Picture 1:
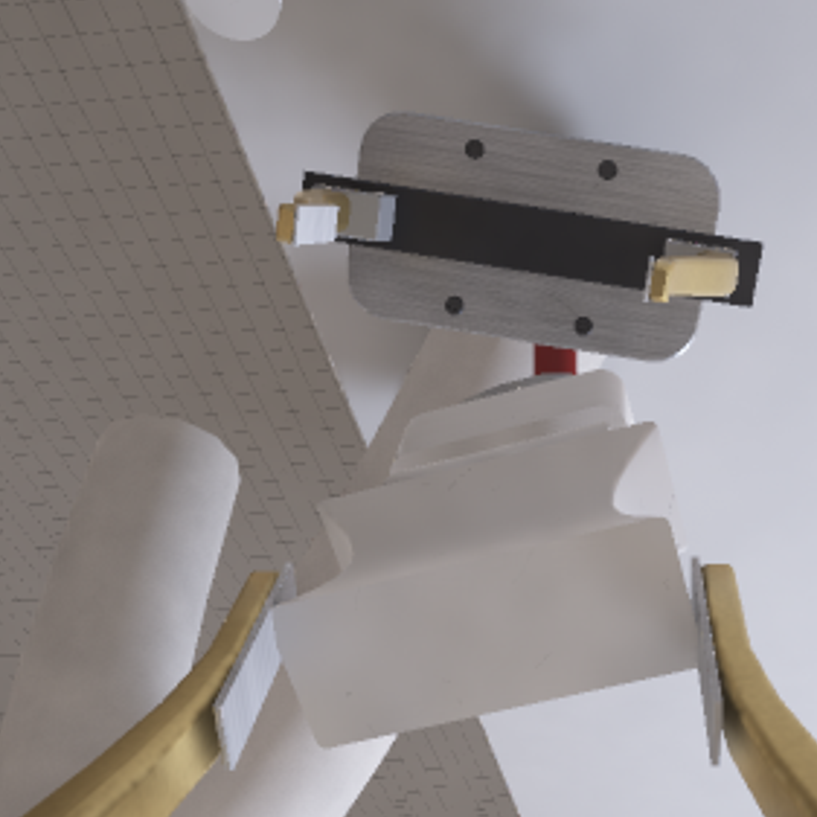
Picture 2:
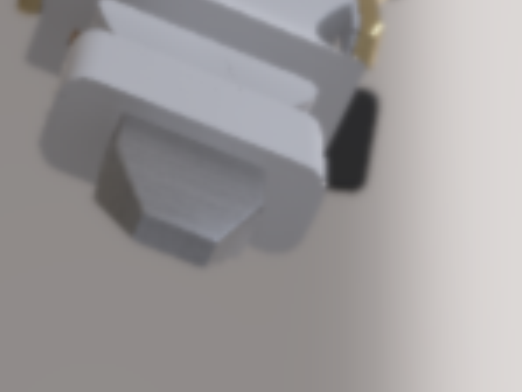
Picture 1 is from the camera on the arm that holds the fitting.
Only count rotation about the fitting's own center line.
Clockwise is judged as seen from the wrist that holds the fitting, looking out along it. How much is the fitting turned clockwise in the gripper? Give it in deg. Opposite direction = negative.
-13
